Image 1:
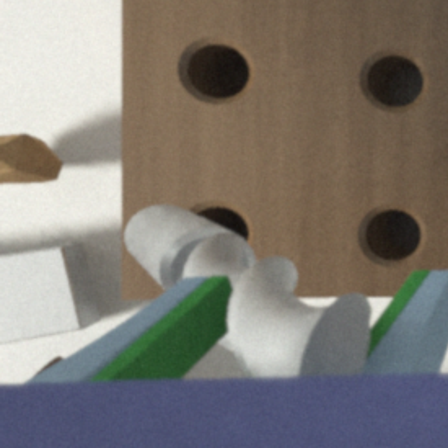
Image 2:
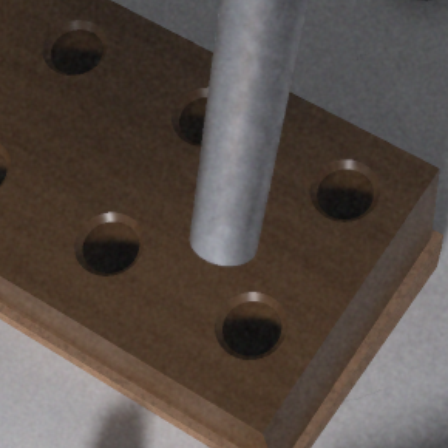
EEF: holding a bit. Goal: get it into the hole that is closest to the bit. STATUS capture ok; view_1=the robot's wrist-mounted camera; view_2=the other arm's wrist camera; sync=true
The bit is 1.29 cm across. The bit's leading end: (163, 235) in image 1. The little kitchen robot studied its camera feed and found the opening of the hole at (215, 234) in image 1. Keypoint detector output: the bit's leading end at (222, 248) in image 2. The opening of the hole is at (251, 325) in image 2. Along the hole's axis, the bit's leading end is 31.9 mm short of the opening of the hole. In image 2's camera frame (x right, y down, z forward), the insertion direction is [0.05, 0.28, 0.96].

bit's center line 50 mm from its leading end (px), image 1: (203, 264)
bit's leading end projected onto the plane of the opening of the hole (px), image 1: (221, 224)
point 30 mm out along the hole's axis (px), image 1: (160, 245)

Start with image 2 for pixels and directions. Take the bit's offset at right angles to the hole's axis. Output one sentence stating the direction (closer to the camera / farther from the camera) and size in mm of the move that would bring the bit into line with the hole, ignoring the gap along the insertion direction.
Move it 2.5 mm closer to the camera.

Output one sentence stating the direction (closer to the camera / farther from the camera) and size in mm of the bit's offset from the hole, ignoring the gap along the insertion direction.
The bit is 2.5 mm farther from the camera.

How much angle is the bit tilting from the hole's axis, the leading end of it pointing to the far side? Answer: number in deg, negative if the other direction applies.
-17

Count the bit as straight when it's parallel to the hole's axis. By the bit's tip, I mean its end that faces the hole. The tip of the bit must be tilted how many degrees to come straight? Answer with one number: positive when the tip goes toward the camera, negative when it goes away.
-17°
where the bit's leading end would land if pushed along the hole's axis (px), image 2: (245, 316)
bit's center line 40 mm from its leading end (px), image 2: (255, 51)
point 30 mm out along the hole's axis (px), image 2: (230, 263)
